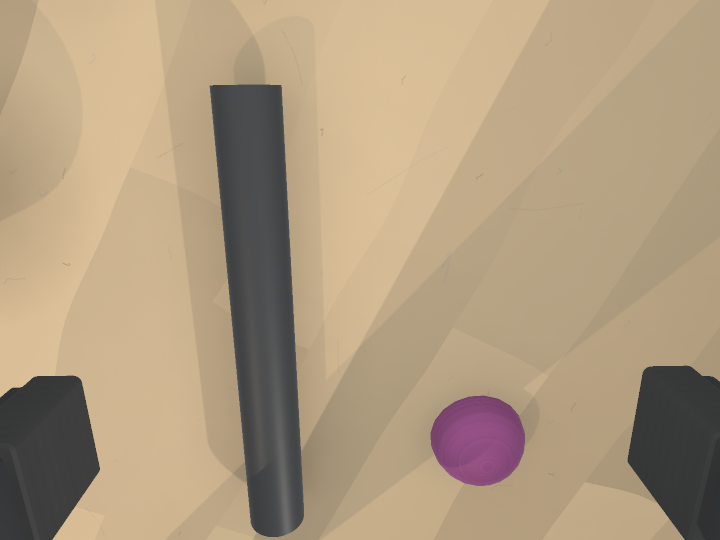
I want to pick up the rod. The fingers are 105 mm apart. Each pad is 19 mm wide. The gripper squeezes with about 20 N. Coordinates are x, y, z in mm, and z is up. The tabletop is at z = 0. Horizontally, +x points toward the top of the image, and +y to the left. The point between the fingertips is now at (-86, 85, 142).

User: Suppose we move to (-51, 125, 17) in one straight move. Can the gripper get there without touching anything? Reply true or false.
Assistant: true

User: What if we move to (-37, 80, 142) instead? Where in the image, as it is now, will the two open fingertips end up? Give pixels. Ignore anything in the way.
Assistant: (74, 167) and (714, 156)
